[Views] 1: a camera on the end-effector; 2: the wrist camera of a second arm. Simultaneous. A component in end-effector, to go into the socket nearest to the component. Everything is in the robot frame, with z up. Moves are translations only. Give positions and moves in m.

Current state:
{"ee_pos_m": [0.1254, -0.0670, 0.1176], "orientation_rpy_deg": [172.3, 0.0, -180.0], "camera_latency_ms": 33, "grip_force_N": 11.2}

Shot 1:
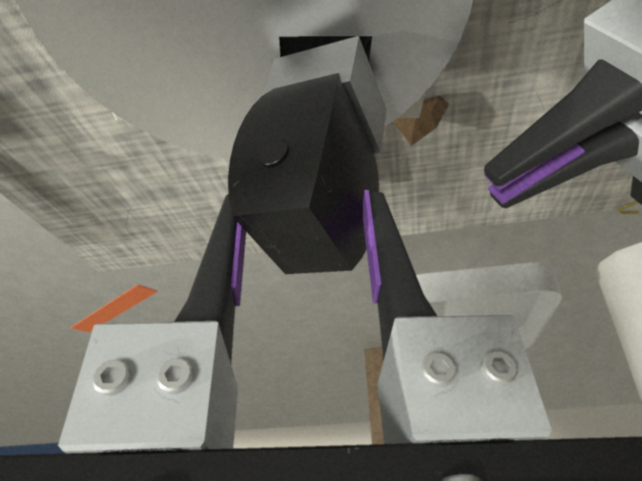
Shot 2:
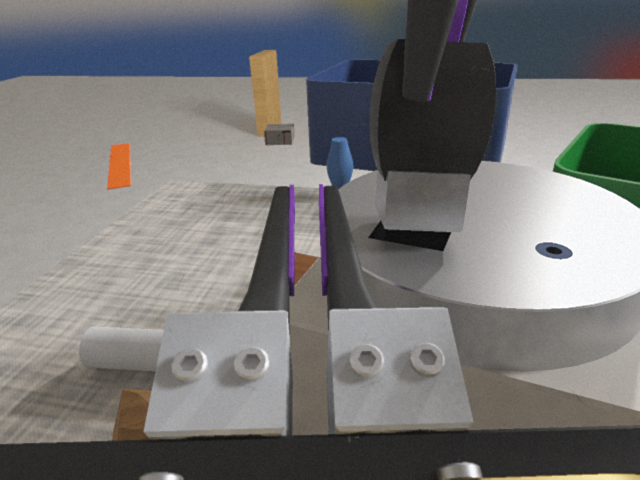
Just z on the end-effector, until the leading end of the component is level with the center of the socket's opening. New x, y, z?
[0.1254, -0.0670, 0.1141]
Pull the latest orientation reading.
[172.3, 0.0, -180.0]
